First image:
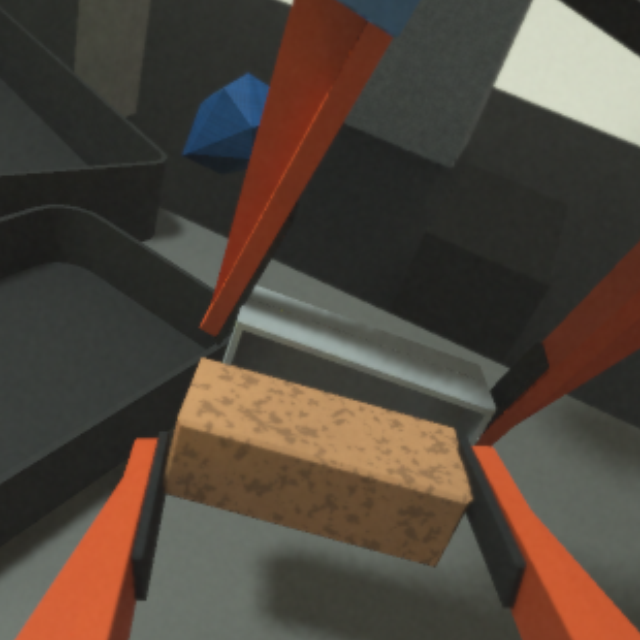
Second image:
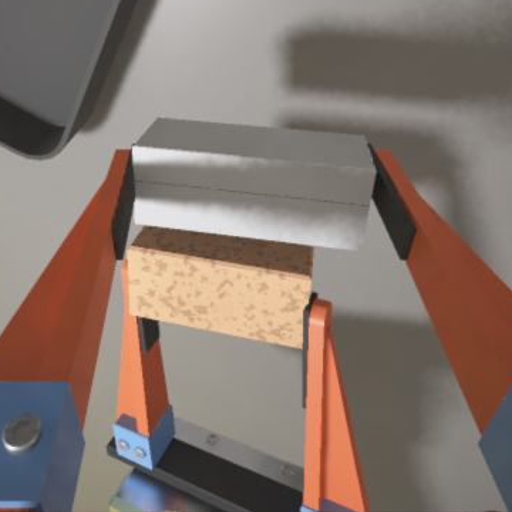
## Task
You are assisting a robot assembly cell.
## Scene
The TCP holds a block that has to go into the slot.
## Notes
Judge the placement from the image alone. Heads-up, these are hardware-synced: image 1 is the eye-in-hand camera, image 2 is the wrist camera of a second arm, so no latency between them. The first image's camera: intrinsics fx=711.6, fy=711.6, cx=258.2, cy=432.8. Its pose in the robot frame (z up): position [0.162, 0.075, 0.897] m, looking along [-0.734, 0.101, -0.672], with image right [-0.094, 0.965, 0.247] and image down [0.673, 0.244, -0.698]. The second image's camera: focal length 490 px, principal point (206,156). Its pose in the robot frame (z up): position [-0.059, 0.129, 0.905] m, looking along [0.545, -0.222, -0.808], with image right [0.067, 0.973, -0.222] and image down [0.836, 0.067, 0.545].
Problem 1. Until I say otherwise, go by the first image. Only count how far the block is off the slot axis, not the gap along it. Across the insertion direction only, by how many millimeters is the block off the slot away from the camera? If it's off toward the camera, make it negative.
-3 mm
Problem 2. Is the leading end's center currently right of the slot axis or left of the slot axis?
Left
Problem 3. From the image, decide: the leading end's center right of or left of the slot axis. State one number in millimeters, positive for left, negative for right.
7
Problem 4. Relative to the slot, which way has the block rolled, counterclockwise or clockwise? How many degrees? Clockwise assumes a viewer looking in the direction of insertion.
4° counterclockwise
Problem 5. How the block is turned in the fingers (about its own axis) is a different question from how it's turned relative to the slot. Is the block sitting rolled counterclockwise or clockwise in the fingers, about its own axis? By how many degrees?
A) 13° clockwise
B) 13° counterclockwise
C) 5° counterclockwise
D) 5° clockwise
A
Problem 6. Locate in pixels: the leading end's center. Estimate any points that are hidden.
(316,425)
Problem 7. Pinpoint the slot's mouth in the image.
(348,410)
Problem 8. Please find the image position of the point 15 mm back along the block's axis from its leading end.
(314,463)
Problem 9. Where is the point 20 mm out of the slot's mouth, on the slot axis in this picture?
(349,457)
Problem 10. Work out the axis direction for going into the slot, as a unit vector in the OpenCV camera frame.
[0.10, -0.52, 0.85]
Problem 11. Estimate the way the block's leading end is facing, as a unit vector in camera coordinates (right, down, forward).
[0.10, -0.52, 0.85]
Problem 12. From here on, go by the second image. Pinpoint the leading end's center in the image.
(222,245)
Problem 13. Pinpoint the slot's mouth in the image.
(248,215)
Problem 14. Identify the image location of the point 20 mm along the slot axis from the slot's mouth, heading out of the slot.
(244,271)
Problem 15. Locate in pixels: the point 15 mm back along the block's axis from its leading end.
(220,285)
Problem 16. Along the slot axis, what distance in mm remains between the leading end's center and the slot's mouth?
12 mm
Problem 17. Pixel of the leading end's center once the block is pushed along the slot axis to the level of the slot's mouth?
(223,212)
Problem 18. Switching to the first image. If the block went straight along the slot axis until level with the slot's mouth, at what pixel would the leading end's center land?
(318,399)
